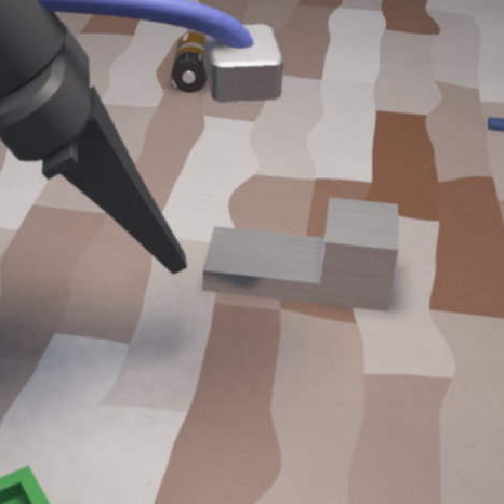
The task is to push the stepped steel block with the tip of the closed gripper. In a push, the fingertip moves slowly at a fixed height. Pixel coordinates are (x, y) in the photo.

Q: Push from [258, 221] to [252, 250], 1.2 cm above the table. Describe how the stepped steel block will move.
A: It slides, and turns counterclockwise by about 15° (seen from above).

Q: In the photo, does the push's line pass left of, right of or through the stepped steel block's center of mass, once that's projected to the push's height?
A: Left of it

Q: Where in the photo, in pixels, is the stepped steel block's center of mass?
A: [323, 257]
